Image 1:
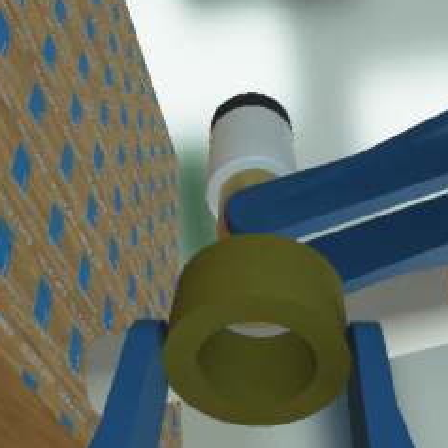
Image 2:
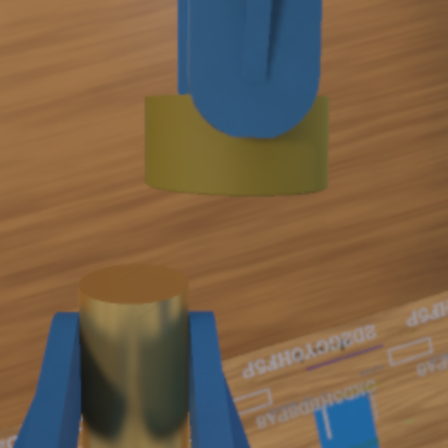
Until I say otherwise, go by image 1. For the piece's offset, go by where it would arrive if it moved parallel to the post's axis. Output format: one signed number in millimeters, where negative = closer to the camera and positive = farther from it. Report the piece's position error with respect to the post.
-18.6
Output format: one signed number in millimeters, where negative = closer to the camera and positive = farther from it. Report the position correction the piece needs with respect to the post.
18.6
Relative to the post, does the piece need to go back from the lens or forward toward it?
Back from the lens, 18.6 mm.
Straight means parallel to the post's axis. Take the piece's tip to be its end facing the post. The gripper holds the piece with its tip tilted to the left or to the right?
The tip is tilted to the right.
